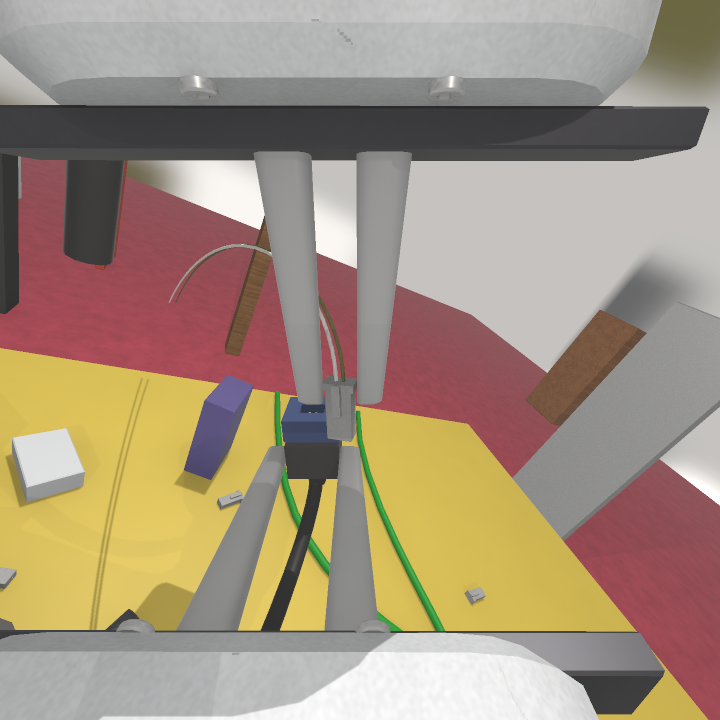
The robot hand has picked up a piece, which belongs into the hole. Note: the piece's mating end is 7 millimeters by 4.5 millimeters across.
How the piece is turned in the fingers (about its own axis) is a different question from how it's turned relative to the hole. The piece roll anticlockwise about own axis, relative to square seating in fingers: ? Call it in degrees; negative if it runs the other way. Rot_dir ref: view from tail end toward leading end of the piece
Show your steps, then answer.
Across its leading end, its midline runs from (329, 434) to (353, 438)
Square in the fingers, that would run from (329, 436) to (354, 436)
So it's rolled about 16° clockwise
So: -16
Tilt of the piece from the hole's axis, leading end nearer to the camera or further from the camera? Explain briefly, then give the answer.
If it were straight, the piece would be seen about 53° from end-on
It's seen about 56° from end-on
Its tail end leans 56 - 53 = 3° further from the camera, so its leading end points nearer to the camera
So: nearer
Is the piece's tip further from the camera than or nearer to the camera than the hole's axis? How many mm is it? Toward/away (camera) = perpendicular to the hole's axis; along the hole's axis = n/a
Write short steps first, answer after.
Leading end at (341, 436), hole at (312, 408)
Gap along the axis ≈ 0.3 mm
Pushed straight in, it lands at (341, 437)
Its miss has a component of 30.5 px nearer to the camera
Scale that way ≈ 1.92 px/mm
Offset = 30.5 / 1.92 = 15.9 mm
So: nearer, 15.9 mm
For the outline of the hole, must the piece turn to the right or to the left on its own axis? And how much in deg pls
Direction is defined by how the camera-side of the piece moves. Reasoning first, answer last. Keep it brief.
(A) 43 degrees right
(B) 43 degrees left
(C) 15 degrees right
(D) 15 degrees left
Across its leading end, its midline runs from (329, 434) to (353, 438)
Matched to the hole, that would run from (329, 436) to (354, 436)
So it's rolled about 15° to the left
So: C
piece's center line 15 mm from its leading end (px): (340, 387)
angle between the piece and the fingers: 3 degrees
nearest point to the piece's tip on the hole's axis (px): (312, 407)
